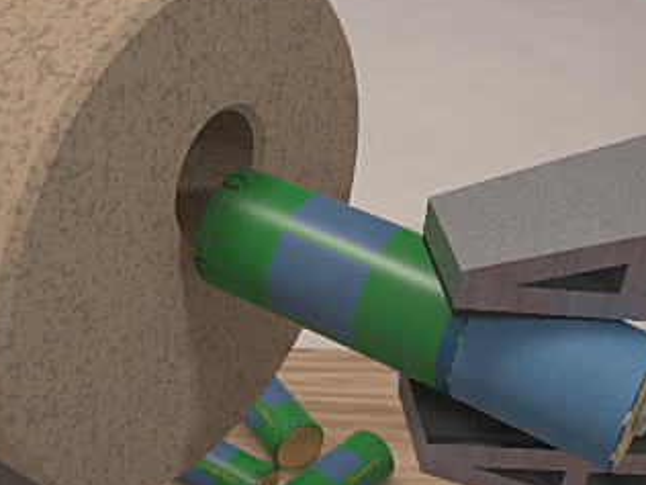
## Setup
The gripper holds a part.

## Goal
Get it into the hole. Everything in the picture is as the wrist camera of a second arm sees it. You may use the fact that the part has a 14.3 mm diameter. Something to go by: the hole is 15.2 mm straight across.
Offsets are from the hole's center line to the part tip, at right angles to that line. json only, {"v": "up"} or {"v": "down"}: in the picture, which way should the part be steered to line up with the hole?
{"v": "up"}

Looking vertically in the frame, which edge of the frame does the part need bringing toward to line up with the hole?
The top edge

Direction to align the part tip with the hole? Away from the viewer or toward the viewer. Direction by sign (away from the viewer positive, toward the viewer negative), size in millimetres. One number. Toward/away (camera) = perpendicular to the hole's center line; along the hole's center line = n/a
-2

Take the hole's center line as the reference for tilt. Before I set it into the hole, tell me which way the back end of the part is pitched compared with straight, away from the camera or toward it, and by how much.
Away from the camera by 2°

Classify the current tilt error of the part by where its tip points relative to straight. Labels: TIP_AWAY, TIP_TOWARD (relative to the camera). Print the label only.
TIP_TOWARD

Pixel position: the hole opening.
(222, 176)

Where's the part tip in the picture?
(229, 226)

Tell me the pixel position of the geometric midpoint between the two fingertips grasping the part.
(426, 337)

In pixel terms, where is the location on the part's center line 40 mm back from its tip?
(552, 366)

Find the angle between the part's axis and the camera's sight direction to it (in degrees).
62 degrees

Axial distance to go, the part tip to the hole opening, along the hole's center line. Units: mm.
2 mm

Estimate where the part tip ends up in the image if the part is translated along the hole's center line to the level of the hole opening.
(216, 220)
